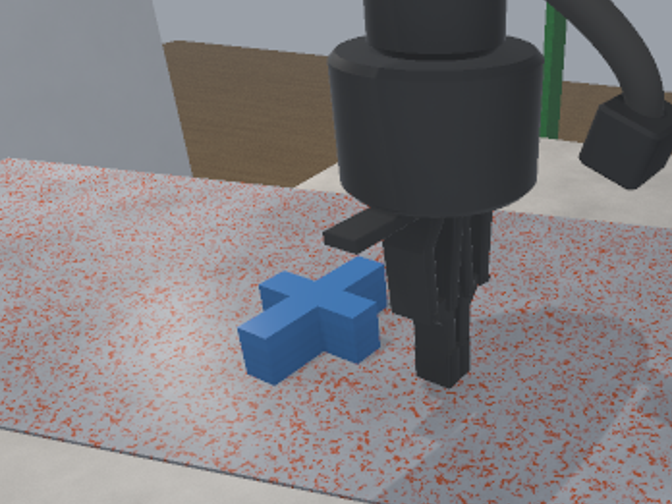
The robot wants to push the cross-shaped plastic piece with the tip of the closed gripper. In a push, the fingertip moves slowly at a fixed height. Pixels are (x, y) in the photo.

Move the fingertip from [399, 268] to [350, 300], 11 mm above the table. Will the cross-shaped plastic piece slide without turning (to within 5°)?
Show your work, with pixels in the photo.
In the photo, it goes mostly left.
The center of mass is at [319, 315]. Projected to the push's height, it's at [320, 321].
The push's line passes through the center of mass.
Pushing left, through the center of mass, slides it with almost no turn.
Answer: Yes.
